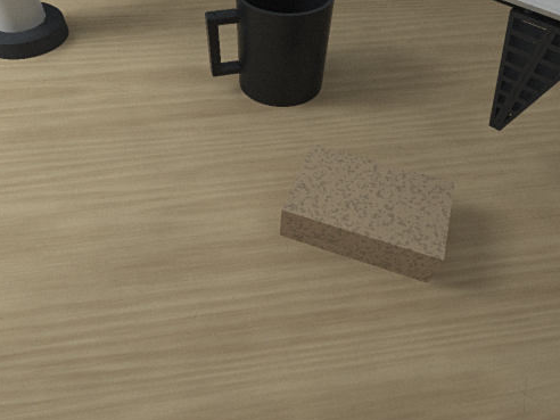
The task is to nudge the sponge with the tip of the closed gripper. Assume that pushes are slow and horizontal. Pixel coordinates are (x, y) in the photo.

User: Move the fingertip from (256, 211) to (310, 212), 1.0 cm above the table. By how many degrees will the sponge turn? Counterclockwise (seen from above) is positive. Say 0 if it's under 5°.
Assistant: 0
